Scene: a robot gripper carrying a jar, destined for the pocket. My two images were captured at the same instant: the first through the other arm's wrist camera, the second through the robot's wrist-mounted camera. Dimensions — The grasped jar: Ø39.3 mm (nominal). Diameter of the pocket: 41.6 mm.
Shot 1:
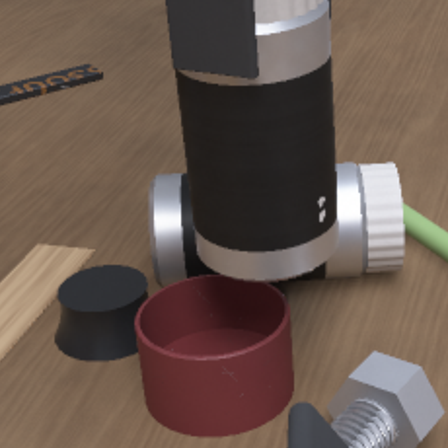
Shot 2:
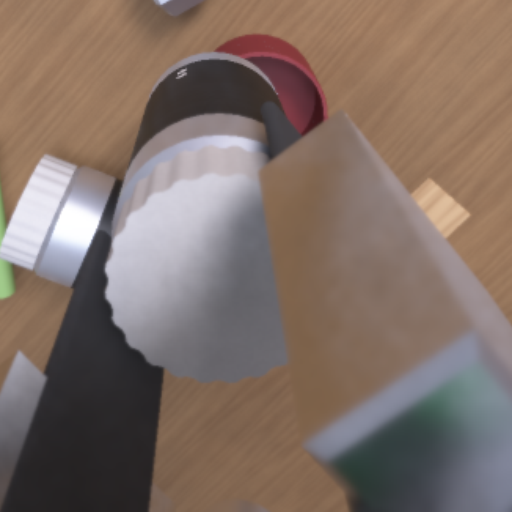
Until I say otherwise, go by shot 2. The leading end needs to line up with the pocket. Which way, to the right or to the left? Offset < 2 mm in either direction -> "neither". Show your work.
Leading end at (213, 116), pocket at (260, 117)
Gap along the axis ≈ 21.4 mm
Pushed straight in, it lands at (214, 93)
Its miss has a component of 44.2 px to the left
Scale that way ≈ 3.07 px/mm
Offset = 44.2 / 3.07 = 14.4 mm
Final answer: right

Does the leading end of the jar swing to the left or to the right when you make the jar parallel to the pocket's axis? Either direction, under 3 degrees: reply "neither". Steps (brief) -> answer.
Leading end at (213, 116)
50 mm back along its center line: (217, 192)
If it were straight, that would be at (211, 198)
The difference has a component of 6.5 px to the right
At about 4.71 px/mm, that's 6.5 / 4.71 = 1.4 mm
Its tail end leans asin(1.4 / 50) = 2° that way, so its leading end points to the left
Final answer: neither

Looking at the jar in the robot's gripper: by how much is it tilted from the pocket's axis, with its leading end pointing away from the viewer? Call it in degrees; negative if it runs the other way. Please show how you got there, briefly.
Leading end at (213, 116)
50 mm back along its center line: (217, 192)
If it were straight, that would be at (211, 198)
The difference has a component of 5.4 px toward the viewer
At about 4.34 px/mm, that's 5.4 / 4.34 = 1.2 mm
Its tail end leans asin(1.2 / 50) = 1° that way, so its leading end points away from the viewer
Final answer: 1

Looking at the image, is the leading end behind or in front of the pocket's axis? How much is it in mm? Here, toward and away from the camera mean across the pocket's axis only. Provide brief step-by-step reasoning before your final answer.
Shot 2: leading end at (213, 116), pocket at (260, 117)
Shot 1: leading end at (268, 246), pocket at (212, 313)
Let g be the gap along the axis, d the offset away from shot 2's camera, and s the offset to the right in shot 2
s ≈ -14.4 mm
In shot 2 it looks -2.7 mm out along the axis: 0.35 g + 0.93 d + 0.09 s = -2.7
In shot 1 it looks 16.5 mm out along the axis: 0.84 g + 0.49 d - 0.22 s = 16.5
Solving: g = 21.5 mm, d = -9.6 mm
Final answer: in front, 9.6 mm
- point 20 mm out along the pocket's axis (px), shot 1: (206, 252)
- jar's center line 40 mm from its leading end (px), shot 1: (257, 114)
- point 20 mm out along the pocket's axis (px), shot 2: (264, 141)
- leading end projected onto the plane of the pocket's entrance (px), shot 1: (272, 312)
